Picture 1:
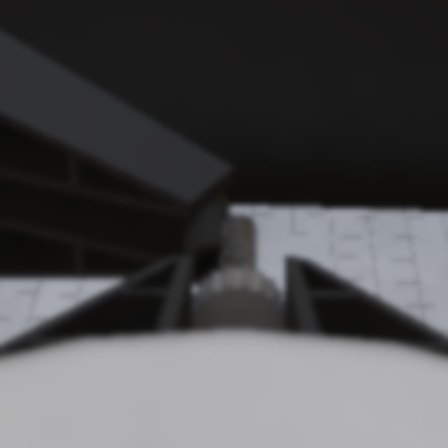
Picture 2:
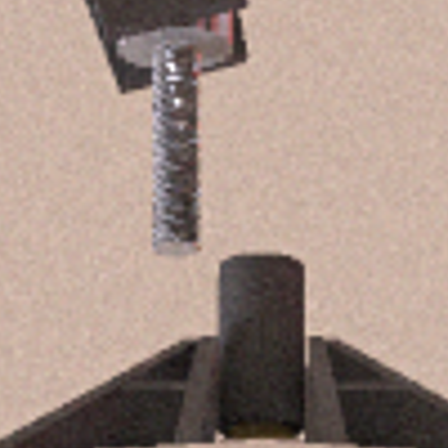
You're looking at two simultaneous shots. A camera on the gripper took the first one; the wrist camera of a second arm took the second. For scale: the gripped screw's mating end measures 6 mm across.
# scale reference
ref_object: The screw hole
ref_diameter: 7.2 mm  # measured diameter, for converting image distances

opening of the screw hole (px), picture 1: [212, 267]
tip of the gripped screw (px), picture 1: [239, 227]
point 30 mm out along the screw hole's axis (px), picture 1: [225, 365]
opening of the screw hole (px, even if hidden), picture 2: [261, 267]
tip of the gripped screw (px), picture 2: [176, 251]
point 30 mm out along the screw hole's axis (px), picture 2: [262, 38]
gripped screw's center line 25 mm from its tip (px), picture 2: [175, 56]
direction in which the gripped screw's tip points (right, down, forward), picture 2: [0.02, 0.97, -0.26]
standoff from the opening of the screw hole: 3.6 mm
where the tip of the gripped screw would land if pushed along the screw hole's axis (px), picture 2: [175, 279]
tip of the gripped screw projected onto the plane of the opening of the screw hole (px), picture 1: [237, 217]

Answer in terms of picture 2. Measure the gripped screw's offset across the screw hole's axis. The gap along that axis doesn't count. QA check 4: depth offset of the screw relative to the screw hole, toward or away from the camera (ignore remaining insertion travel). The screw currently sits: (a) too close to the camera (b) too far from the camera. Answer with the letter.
b

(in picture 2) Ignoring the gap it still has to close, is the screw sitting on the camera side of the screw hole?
No

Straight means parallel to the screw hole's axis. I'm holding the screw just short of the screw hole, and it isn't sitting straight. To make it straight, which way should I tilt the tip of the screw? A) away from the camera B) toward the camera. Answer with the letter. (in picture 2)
B

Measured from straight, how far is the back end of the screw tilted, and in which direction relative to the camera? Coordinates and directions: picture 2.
5°, toward the camera

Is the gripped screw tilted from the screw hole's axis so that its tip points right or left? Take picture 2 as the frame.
right

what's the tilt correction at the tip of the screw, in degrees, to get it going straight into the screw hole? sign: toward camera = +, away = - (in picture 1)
+2°

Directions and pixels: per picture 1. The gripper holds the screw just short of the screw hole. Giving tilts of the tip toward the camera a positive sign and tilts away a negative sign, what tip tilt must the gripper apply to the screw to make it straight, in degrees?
+2°
